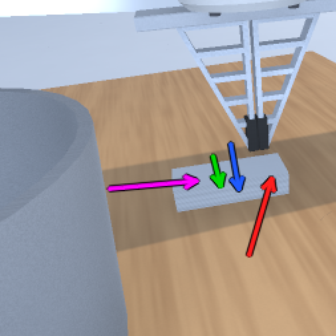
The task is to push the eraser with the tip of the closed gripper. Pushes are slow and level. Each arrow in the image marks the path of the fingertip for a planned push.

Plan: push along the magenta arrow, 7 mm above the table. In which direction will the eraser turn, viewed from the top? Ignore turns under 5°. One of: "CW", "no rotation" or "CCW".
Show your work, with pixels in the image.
The push goes from (109, 188) to (196, 181).
In the image, it goes mostly right.
The center of mass is at (229, 181).
The push's line passes through the center of mass.
Pushing right, through the center of mass, slides it with almost no turn.
Answer: no rotation
